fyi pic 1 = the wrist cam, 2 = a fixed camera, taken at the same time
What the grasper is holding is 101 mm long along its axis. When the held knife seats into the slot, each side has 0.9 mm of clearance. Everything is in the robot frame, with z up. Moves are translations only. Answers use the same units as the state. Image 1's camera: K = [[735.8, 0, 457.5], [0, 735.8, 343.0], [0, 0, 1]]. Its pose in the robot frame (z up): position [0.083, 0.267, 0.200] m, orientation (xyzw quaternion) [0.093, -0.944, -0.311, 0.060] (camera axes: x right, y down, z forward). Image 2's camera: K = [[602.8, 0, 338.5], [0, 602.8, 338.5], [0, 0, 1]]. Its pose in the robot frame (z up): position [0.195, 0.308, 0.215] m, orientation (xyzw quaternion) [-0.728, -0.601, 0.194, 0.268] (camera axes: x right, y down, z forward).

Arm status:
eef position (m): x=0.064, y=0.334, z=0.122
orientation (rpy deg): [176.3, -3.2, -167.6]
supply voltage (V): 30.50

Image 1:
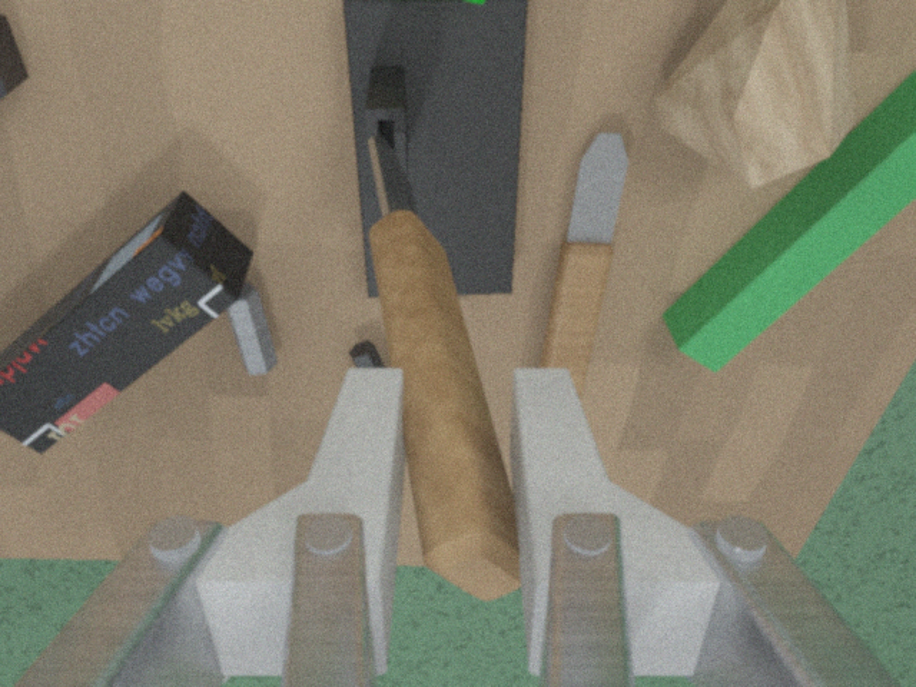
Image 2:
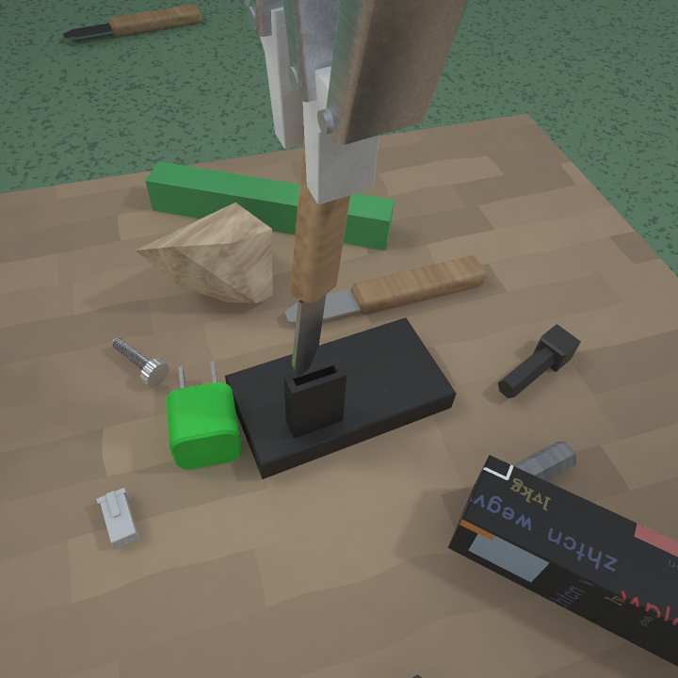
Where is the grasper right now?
x=0.064, y=0.334, z=0.122
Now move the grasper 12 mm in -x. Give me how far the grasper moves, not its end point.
x=-0.012, y=0.000, z=0.000
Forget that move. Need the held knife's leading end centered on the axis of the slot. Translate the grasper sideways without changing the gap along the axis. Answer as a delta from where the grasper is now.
x=-0.001, y=0.004, z=0.000
